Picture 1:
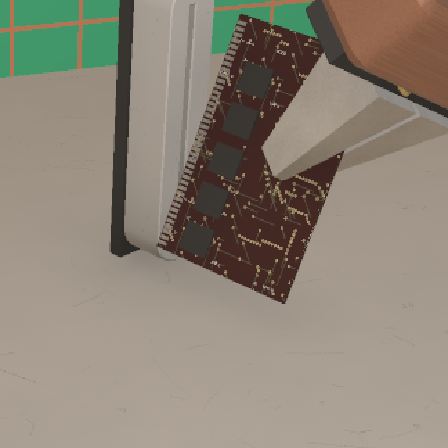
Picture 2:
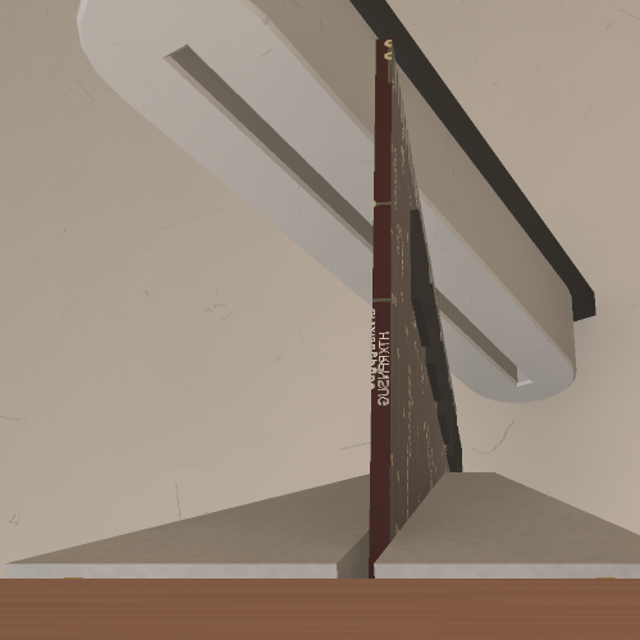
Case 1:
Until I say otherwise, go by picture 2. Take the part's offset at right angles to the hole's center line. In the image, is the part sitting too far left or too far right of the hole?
Right
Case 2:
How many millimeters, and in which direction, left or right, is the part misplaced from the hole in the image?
4.1 mm, right
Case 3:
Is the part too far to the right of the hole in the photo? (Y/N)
Y
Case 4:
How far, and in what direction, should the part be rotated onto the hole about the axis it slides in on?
26 degrees counterclockwise
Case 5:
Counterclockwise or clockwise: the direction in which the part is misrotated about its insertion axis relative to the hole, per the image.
clockwise
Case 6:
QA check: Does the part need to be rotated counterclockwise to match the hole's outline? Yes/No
Yes
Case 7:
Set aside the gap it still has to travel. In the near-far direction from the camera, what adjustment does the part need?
Move it farther from the camera.
